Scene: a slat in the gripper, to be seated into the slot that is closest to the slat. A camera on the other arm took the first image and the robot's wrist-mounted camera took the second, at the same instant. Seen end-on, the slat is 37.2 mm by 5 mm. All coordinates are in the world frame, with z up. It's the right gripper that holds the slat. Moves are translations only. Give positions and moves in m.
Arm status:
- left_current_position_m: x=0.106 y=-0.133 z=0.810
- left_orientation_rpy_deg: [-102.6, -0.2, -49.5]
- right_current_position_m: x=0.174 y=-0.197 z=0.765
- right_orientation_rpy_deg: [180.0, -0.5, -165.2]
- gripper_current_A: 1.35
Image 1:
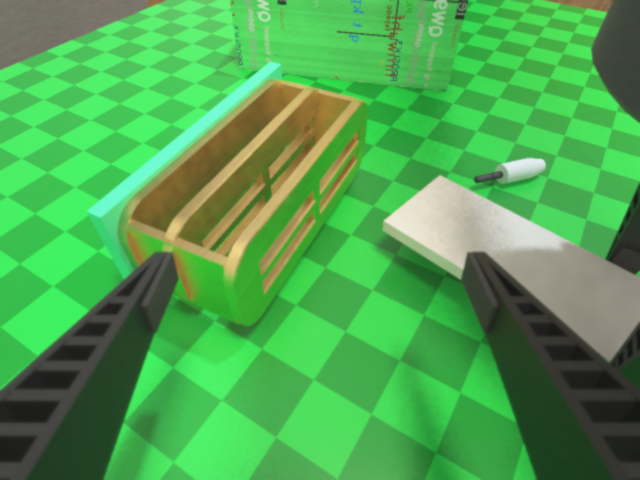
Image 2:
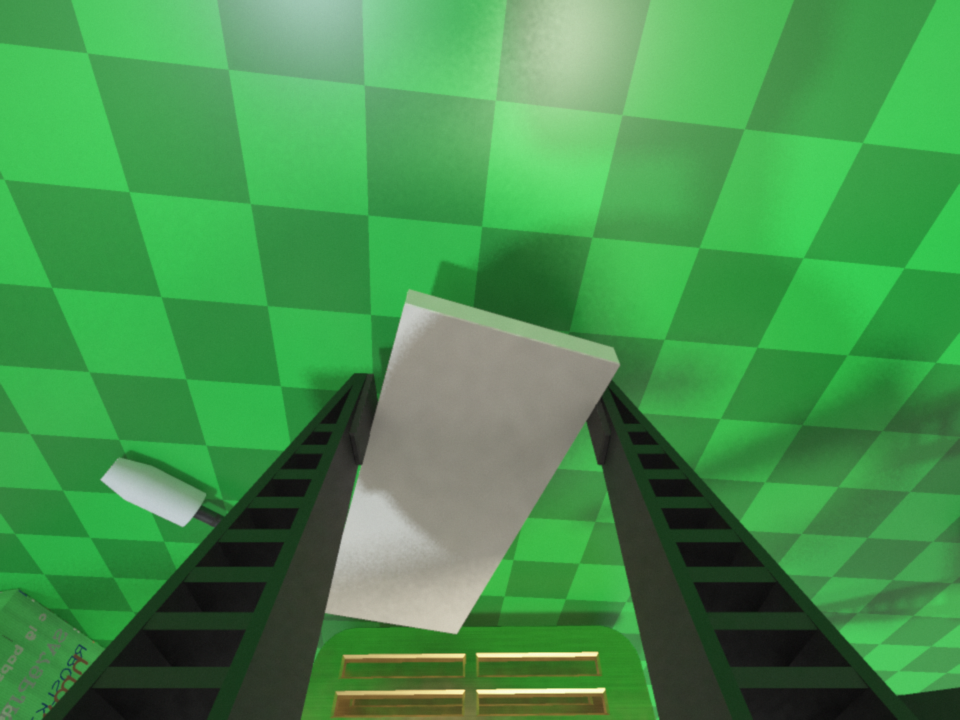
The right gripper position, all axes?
x=0.174 y=-0.197 z=0.765
